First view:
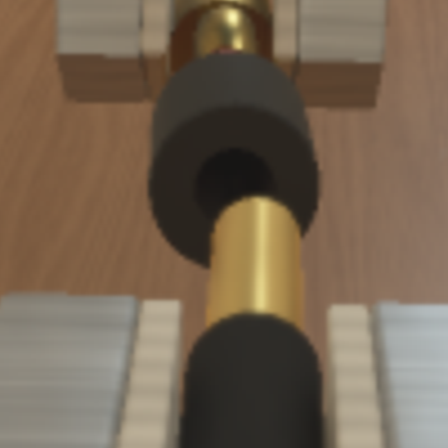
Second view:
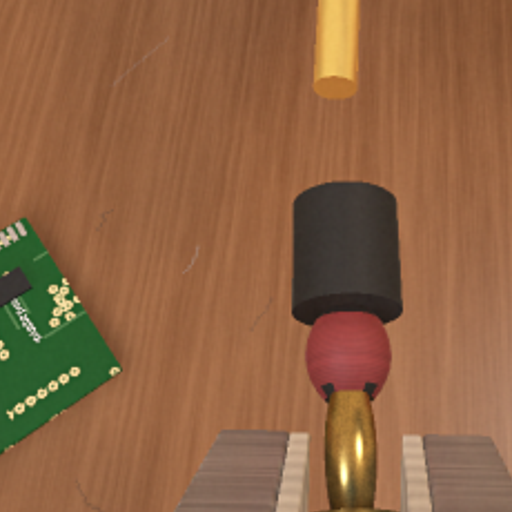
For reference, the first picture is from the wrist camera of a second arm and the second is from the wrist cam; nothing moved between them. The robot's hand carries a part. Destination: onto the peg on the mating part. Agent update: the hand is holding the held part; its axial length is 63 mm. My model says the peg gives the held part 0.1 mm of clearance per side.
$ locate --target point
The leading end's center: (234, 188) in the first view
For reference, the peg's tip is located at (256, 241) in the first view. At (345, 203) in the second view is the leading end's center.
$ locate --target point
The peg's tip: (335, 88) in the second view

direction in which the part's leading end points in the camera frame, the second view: [-0.03, -0.83, 0.56]
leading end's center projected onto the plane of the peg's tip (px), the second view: (348, 96)
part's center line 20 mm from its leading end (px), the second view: (348, 351)
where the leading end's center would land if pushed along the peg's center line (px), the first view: (229, 270)
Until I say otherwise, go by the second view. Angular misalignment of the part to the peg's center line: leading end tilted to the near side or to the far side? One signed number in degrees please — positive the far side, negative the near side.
0
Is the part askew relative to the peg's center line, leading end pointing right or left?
left
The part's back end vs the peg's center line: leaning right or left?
right
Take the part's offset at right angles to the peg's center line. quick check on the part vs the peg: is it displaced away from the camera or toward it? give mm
away from the camera, 2.2 mm
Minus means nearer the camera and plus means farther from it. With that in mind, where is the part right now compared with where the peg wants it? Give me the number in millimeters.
+2.2 mm
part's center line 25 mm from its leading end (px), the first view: (226, 95)
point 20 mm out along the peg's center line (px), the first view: (259, 149)
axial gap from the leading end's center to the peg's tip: 0.0169 m
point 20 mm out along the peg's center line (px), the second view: (329, 216)
